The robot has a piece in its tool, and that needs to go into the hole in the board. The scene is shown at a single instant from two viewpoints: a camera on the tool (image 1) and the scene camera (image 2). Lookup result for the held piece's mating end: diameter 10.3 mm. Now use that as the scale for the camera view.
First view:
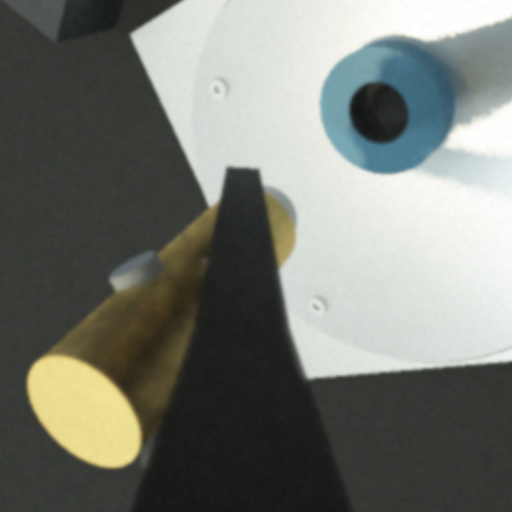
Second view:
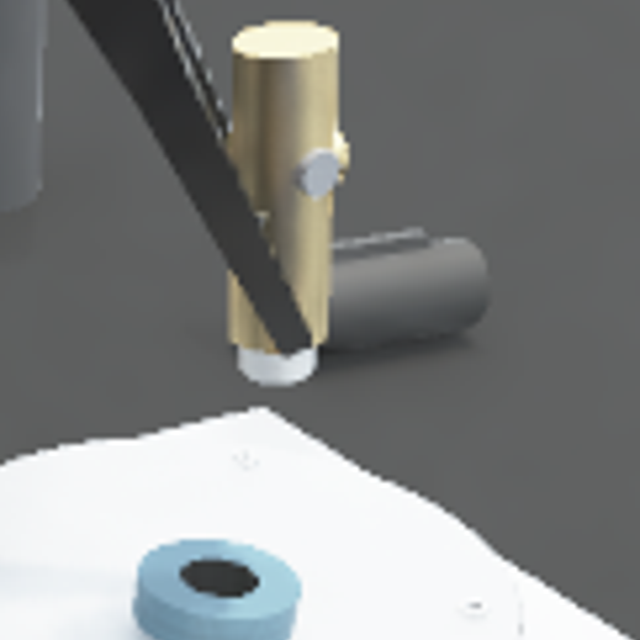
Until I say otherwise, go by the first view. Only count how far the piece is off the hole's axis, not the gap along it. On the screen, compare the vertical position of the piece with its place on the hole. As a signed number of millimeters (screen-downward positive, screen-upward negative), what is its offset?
+10 mm
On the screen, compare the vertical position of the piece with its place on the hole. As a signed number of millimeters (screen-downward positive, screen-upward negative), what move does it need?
-10 mm
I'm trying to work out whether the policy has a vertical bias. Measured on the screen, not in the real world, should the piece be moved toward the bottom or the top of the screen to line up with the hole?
Top
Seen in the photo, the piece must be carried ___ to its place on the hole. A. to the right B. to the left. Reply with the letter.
A
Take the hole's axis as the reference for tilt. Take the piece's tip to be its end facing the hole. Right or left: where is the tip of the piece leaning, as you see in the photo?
left
